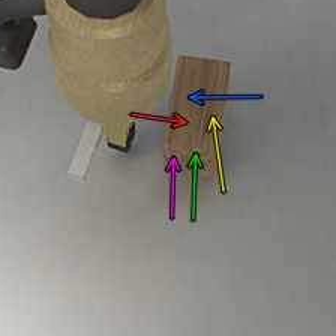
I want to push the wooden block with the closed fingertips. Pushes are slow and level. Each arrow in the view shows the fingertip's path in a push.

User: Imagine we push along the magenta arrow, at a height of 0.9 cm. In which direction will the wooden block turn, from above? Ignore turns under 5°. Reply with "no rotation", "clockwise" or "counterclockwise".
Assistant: clockwise
